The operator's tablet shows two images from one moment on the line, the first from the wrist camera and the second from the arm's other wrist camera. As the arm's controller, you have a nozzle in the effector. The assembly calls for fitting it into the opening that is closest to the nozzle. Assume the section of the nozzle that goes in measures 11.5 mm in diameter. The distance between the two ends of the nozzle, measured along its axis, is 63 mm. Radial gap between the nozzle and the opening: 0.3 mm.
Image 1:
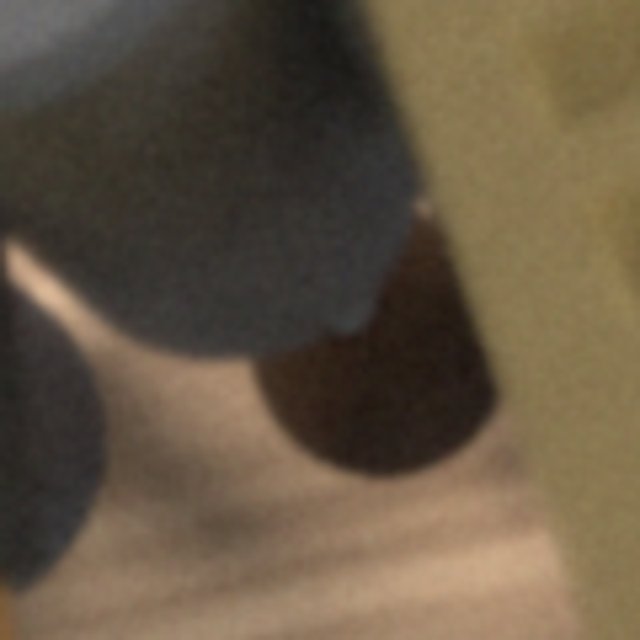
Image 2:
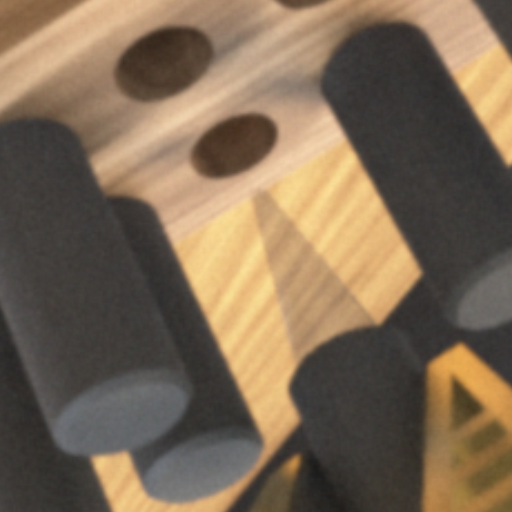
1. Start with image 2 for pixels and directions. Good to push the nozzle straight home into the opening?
Yes. It's lined up and straight, so push it straight in.
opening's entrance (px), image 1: (378, 339)
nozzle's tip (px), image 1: (346, 302)
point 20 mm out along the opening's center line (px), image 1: (294, 240)
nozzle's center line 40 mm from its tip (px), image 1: (139, 54)
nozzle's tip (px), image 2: (259, 195)
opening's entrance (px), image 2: (234, 146)
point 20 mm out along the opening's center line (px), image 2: (297, 268)
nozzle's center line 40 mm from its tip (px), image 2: (396, 462)
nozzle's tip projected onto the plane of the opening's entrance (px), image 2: (234, 146)
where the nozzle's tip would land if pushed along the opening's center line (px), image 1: (379, 340)
